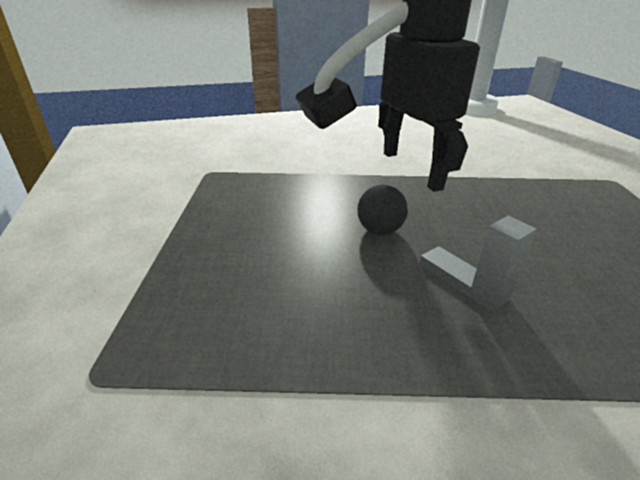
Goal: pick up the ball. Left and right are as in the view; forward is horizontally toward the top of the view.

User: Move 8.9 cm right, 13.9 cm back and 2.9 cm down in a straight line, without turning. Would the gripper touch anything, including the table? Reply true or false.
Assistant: true
